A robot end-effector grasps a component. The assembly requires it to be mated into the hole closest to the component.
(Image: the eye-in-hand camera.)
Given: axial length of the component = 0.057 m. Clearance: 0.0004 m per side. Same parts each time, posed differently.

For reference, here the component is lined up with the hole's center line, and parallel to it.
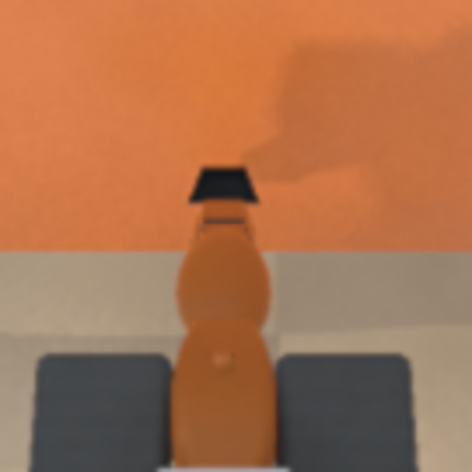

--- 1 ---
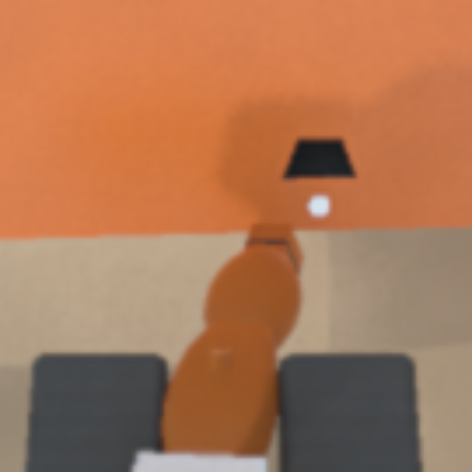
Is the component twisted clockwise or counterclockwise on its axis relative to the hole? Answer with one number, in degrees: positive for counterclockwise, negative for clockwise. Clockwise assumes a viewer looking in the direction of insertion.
1
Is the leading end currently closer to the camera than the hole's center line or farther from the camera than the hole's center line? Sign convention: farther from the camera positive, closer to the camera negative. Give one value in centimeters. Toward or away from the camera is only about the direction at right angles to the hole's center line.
0.6
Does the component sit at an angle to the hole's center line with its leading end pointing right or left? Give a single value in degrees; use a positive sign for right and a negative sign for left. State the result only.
10
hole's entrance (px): (319, 158)

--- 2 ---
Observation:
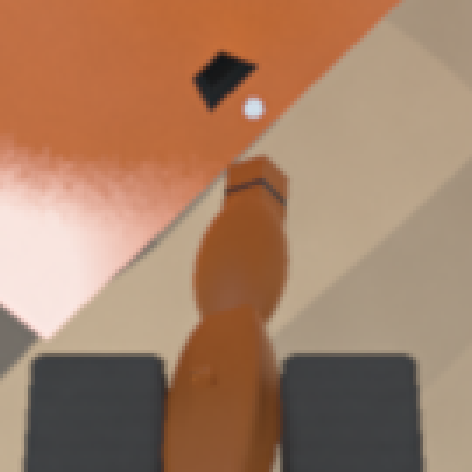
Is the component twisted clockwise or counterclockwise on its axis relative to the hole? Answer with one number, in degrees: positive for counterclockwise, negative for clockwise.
-24
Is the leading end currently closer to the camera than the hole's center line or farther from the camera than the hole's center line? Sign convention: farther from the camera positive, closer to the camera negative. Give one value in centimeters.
0.3
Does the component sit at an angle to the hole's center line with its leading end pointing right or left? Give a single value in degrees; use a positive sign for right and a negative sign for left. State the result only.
5
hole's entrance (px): (220, 77)
